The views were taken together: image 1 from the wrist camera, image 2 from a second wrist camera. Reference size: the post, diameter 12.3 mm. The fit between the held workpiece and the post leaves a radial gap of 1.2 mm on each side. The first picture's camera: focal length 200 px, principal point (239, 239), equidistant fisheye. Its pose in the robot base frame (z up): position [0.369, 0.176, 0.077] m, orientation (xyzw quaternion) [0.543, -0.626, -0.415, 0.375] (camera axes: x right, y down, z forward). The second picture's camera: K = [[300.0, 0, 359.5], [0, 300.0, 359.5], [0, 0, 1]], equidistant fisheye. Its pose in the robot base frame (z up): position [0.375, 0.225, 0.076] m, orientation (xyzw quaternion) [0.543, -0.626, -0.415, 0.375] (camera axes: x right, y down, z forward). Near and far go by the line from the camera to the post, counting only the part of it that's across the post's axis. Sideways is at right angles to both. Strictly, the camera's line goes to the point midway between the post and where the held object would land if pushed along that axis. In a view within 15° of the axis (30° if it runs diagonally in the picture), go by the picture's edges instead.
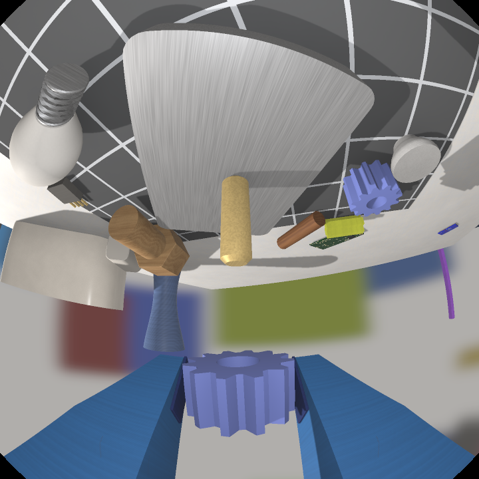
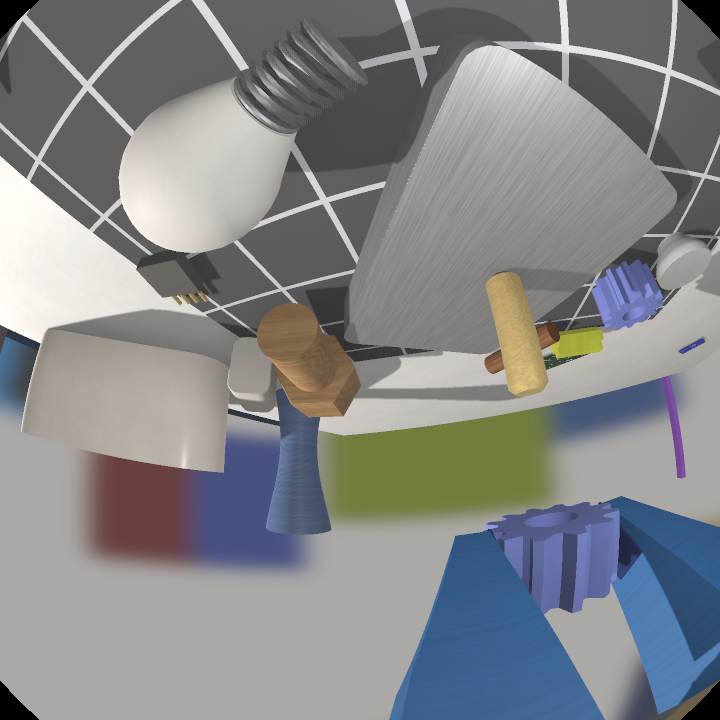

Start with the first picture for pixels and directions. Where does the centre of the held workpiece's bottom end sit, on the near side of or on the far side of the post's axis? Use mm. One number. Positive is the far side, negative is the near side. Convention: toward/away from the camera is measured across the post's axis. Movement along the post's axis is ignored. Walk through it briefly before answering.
The first picture: leading end at (238, 361), post at (236, 263)
The second picture: leading end at (551, 519), post at (529, 392)
Let g be the gap along the axis, d the offset away from the first picture's camera, and s the offset to the right in the first picture
s ≈ 0.1 mm
In the first picture it looks 33.3 mm out along the axis: 0.97 g + 0.26 d = 33.3
In the second picture it looks 2.3 mm across the axis (right is positive): -0.56 d + 0.83 s = 2.3
Solving: g = 35.4 mm, d = -4.0 mm
So: -4.0
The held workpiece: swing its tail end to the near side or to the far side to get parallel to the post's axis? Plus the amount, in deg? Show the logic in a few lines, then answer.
If it were straight, the held workpiece would be seen about 103° from end-on
It's seen about 105° from end-on
Its tail end leans 105 - 103 = 2° to the far side, so its leading end points to the near side
So: Near side, 2°
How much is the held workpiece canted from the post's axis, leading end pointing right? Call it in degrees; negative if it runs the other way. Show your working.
Leading end at (238, 361)
10 mm back along its center line: (239, 387)
If it were straight, that would be at (238, 387)
The difference has a component of 0.8 px right
At about 2.95 px/mm, that's 0.8 / 2.95 = 0.3 mm
Its tail end leans asin(0.3 / 10) = 2° that way, so its leading end points left
So: -2
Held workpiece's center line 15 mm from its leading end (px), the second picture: (550, 570)
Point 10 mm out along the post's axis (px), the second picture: (535, 427)
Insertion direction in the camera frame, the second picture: [-0.02, -0.93, 0.38]
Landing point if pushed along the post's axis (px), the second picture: (537, 388)
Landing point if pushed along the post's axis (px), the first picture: (236, 260)
